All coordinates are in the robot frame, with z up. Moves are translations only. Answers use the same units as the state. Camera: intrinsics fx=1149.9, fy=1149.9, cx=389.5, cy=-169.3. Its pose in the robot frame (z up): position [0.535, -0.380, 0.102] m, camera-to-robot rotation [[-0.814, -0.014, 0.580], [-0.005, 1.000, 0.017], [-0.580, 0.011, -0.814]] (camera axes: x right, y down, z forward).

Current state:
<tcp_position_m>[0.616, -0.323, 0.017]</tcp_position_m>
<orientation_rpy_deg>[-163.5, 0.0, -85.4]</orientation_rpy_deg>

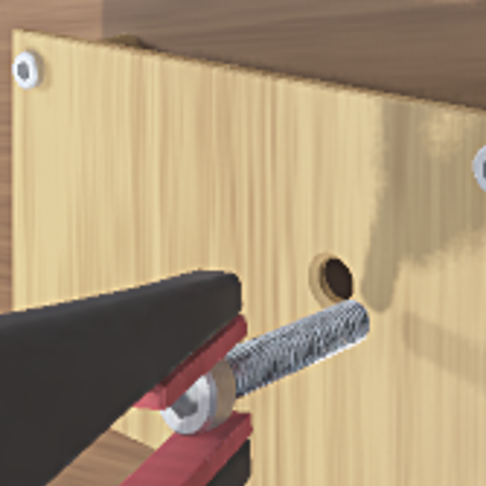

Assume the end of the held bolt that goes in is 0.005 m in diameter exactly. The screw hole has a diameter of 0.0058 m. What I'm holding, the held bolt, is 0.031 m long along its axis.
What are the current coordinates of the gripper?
[0.616, -0.323, 0.017]

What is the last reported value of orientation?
[-163.5, 0.0, -85.4]

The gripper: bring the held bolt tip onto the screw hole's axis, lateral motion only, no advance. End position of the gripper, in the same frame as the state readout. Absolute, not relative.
[0.623, -0.325, 0.017]

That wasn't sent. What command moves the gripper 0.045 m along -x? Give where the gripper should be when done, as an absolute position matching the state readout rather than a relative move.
[0.571, -0.323, 0.017]
